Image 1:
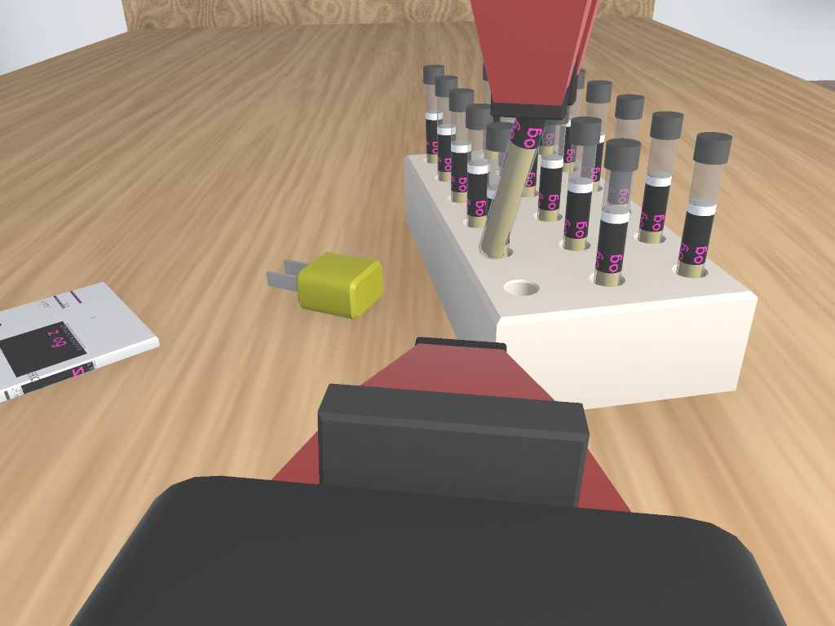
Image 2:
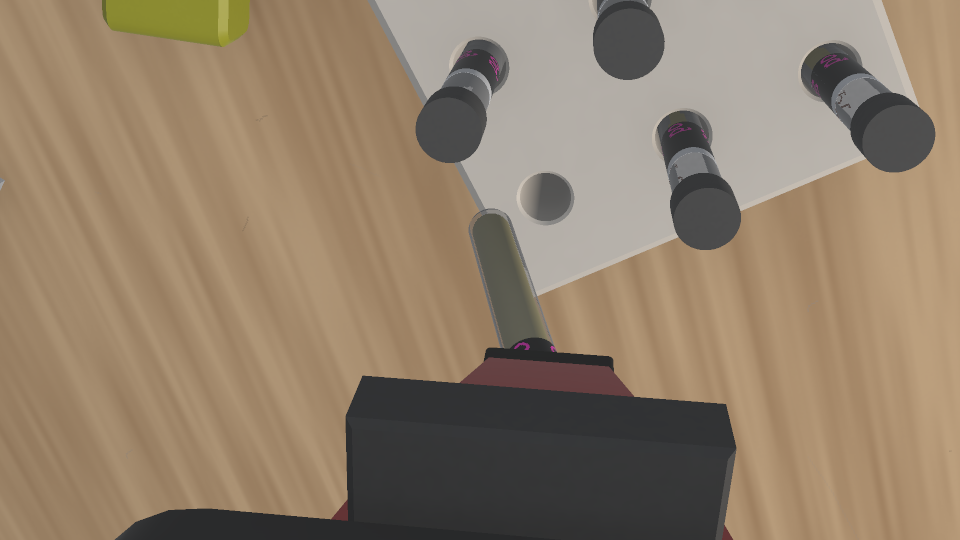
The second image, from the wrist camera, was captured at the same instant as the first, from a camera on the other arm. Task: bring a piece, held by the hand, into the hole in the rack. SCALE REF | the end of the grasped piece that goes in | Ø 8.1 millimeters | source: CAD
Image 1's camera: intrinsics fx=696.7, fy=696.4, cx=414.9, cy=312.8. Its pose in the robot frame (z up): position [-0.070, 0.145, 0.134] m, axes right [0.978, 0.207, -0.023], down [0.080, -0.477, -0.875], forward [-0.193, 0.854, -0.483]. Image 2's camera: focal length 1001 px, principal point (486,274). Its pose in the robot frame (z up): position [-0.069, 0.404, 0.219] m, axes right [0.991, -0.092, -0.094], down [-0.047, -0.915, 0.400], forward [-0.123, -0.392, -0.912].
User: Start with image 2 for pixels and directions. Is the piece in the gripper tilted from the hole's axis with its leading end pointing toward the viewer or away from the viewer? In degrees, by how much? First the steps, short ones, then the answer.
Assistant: Leading end at (489,225)
30 mm back along its center line: (520,324)
If it were straight, that would be at (471,293)
The difference has a component of 25.6 px away from the viewer
At about 5.69 px/mm, that's 25.6 / 5.69 = 4.5 mm
Its rear end leans asin(4.5 / 30) = 9° that way, so its leading end points toward the viewer
Answer: Toward, 9°
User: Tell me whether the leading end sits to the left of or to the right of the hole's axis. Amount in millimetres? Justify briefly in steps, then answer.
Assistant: Leading end at (489,225), hole at (545,198)
Gap along the axis ≈ 11.7 mm
Pushed straight in, it lands at (494,204)
Its miss has a component of 48.4 px to the left
Scale that way ≈ 5.16 px/mm
Offset = 48.4 / 5.16 = 9.4 mm
Answer: Left, 9.4 mm
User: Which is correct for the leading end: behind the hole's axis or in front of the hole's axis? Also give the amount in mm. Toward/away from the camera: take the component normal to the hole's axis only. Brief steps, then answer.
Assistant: Image 2: leading end at (489,225), hole at (545,198)
Image 1: leading end at (490,251), hole at (521,287)
Let g be the gap along the axis, d the offset away from image 2's camera, and s the offset to the right in image 2
s ≈ -9.4 mm
In image 2 it looks 6.1 mm out along the axis: 0.33 g + 0.94 d + 0.07 s = 6.1
In image 1 it looks 10.4 mm out along the axis: 0.89 g - 0.43 d - 0.14 s = 10.4
Solving: g = 11.7 mm, d = 3.1 mm
Answer: Behind, 3.1 mm
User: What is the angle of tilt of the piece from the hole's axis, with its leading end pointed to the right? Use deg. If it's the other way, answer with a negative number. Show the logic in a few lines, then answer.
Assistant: Leading end at (489,225)
30 mm back along its center line: (520,324)
If it were straight, that would be at (471,293)
The difference has a component of 53.1 px to the right
At about 6.33 px/mm, that's 53.1 / 6.33 = 8.4 mm
Its rear end leans asin(8.4 / 30) = 16° that way, so its leading end points to the left
Answer: -16
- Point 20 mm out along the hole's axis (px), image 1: (524,227)
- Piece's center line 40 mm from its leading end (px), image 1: (526,136)
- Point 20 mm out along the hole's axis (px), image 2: (540,236)
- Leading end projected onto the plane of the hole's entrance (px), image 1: (489,286)
